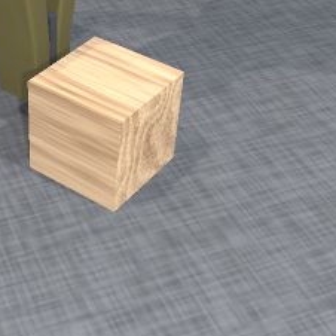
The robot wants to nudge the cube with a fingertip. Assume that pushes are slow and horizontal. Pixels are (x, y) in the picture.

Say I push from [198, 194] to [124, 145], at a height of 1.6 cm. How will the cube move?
It slides along with almost no turn.

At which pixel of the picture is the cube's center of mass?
[104, 121]

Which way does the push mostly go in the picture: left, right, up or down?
left
